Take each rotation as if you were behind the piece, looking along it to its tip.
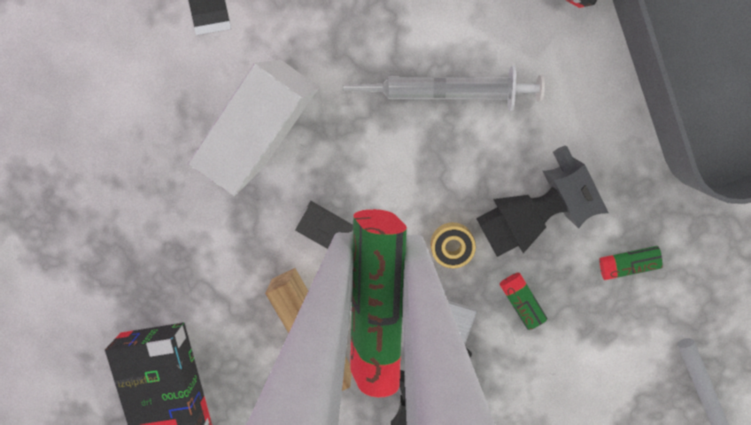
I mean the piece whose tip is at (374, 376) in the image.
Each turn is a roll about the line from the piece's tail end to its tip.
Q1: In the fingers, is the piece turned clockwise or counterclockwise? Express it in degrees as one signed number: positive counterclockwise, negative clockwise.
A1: 18
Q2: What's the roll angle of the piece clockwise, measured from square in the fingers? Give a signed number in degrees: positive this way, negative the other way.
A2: -18
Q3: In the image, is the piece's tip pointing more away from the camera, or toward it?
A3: away
